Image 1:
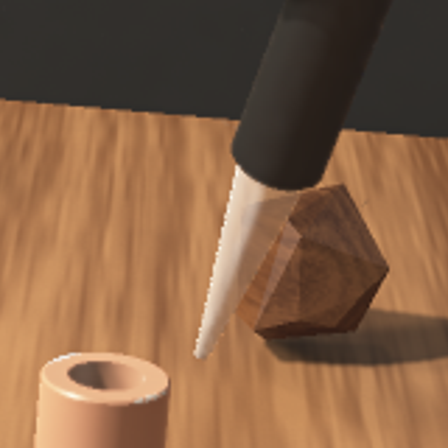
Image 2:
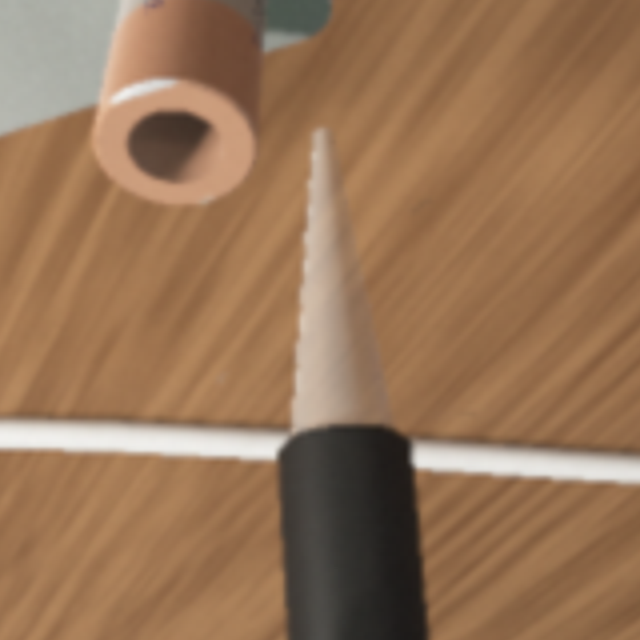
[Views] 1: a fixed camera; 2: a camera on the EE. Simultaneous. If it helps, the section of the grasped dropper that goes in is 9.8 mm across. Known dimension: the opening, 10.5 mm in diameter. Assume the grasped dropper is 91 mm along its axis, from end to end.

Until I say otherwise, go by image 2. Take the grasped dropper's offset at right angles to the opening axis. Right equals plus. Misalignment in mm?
16 mm
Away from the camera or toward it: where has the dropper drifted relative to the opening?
Toward it
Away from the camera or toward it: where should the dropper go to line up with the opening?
Away from it
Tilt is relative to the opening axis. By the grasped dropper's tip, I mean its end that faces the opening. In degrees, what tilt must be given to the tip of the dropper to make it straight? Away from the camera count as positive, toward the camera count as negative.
+20°
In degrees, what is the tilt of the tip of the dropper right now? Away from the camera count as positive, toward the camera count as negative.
-20°
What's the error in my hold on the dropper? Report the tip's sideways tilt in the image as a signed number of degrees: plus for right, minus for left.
-5°
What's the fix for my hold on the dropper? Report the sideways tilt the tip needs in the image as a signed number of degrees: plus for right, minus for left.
5°
